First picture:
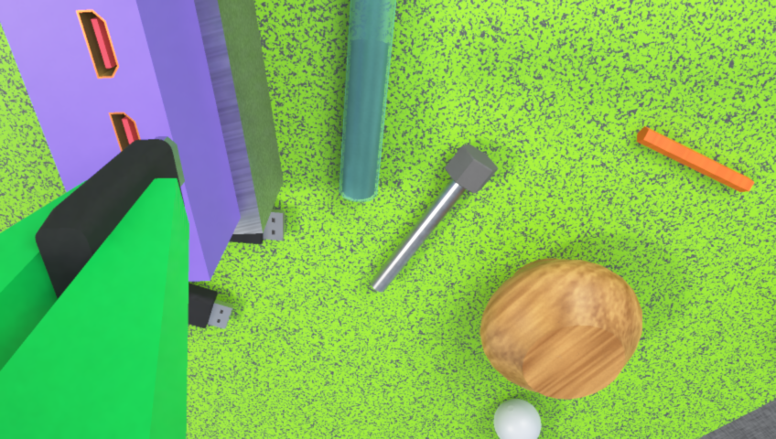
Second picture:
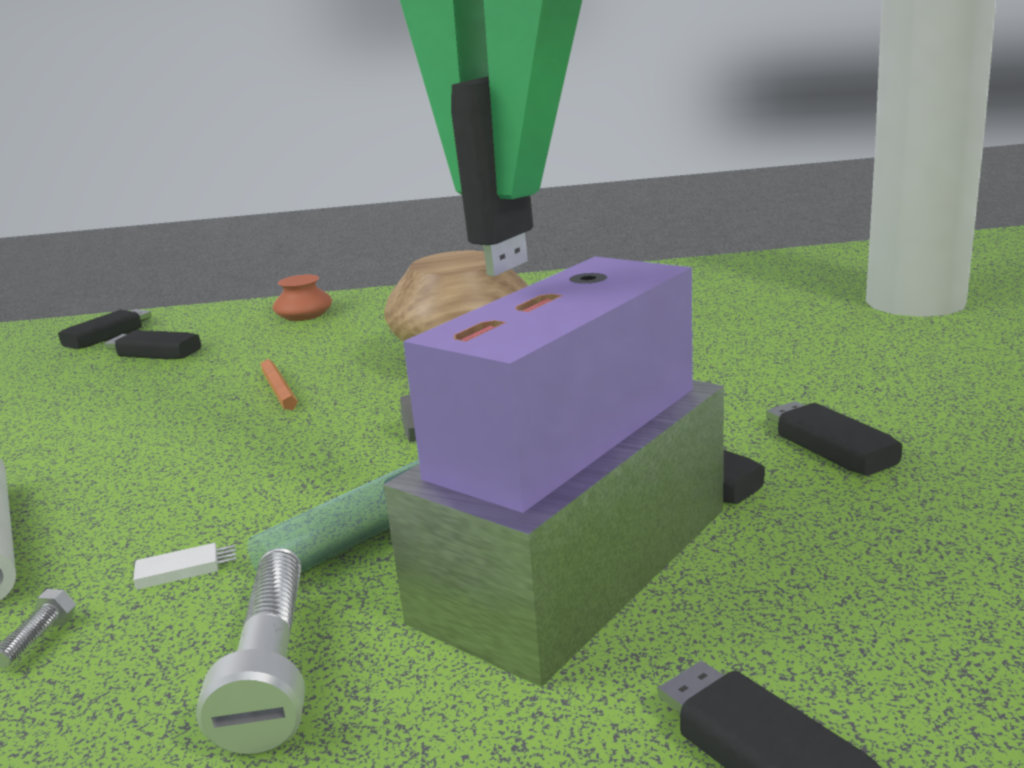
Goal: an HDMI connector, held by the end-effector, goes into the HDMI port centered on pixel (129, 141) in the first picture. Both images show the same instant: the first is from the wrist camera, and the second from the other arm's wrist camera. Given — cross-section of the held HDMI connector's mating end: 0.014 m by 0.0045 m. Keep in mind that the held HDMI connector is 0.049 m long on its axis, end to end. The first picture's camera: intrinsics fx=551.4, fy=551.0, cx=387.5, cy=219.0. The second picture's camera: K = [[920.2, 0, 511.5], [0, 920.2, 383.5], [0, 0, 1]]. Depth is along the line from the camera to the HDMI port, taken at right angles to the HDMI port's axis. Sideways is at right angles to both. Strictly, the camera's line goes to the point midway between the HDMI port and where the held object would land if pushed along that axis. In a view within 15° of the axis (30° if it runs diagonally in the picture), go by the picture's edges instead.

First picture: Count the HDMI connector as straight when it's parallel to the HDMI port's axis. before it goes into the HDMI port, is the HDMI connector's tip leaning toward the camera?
no
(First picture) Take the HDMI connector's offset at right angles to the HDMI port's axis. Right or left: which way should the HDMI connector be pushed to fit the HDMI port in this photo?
It should be pushed to the left.
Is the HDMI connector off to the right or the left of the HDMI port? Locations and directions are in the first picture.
It's off to the right.
